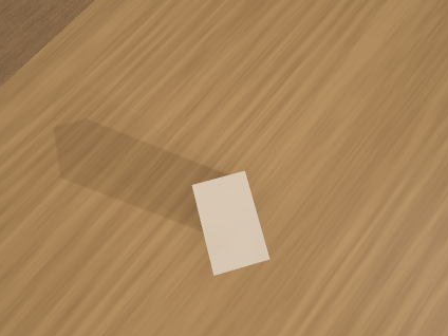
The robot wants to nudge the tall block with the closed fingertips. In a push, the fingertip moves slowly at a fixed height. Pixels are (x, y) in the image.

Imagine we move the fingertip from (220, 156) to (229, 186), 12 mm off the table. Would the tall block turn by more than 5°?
Yes
